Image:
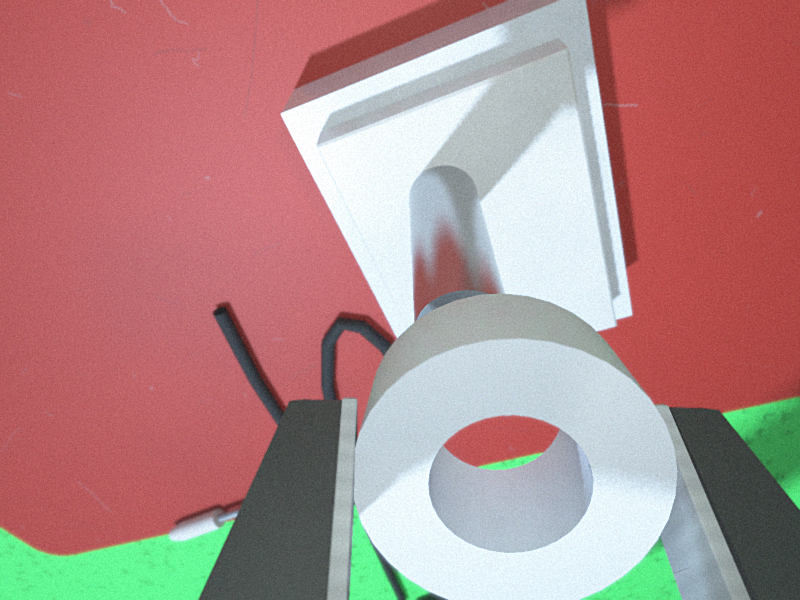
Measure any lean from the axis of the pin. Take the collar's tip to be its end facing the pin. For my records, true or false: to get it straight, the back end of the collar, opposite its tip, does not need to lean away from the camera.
False
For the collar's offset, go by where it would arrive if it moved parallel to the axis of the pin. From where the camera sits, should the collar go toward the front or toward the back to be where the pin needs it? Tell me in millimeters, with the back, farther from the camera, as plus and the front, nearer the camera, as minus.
+2 mm
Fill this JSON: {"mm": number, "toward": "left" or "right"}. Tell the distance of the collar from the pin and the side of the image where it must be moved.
{"mm": 3, "toward": "left"}
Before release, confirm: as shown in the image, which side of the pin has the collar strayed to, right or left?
Right
